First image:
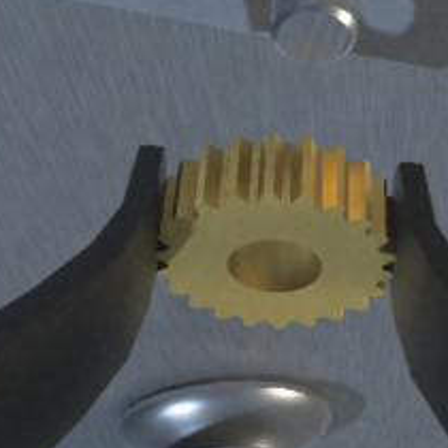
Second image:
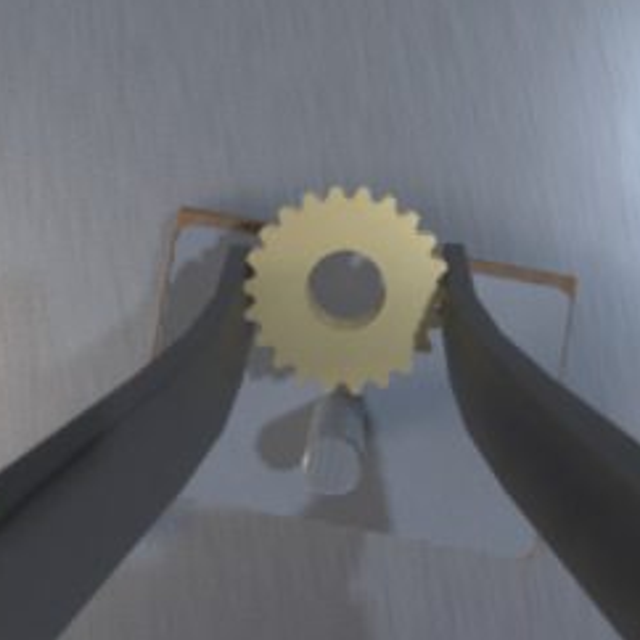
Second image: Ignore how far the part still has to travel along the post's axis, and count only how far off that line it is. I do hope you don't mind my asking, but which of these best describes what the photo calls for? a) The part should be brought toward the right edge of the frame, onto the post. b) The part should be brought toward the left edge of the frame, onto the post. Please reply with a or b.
b
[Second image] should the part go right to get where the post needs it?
no
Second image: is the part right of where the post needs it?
yes
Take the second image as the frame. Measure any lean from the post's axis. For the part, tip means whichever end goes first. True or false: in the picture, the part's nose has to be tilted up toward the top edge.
False
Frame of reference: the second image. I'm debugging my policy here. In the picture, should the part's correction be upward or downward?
Downward
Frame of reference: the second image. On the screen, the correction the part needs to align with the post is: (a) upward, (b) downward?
(b) downward
